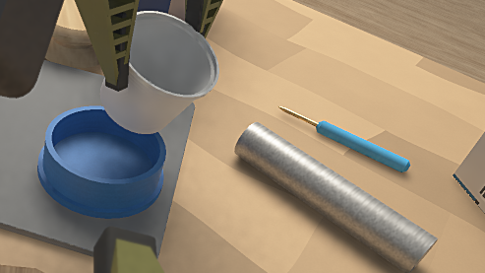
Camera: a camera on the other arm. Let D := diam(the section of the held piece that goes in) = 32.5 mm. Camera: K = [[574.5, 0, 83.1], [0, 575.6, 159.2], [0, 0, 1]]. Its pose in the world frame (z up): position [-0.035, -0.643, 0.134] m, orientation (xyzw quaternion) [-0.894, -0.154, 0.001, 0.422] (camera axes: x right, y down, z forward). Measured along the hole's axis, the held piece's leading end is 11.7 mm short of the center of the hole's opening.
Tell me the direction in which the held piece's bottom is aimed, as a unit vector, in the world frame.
[-0.28, 0.19, -0.94]
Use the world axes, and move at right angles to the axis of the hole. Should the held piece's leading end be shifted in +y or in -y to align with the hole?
-y
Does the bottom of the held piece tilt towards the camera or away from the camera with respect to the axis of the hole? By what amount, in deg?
13° away
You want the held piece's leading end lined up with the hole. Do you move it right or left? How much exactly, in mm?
8.6 mm left
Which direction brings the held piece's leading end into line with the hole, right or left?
left
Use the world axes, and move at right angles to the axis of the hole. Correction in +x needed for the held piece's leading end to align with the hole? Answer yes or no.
no
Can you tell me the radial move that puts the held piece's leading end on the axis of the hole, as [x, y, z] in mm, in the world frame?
[-6.9, -16.8, 0.0]
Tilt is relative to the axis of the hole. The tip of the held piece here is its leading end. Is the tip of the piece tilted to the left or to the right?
The tip is tilted to the left.
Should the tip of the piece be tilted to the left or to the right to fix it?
The tip should be tilted to the right.
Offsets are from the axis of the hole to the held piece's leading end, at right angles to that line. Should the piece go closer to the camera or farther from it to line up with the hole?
Closer
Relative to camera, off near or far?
Far
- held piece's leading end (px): (135, 102)
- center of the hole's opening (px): (106, 141)
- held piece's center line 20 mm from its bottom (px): (156, 72)
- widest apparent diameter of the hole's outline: 110 px
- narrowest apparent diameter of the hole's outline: 68 px
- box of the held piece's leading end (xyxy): [100, 72, 169, 134]
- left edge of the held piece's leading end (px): (100, 88)
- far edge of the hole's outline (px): (113, 111)
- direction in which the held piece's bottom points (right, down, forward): [-0.34, 0.52, 0.79]
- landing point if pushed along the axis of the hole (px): (130, 124)
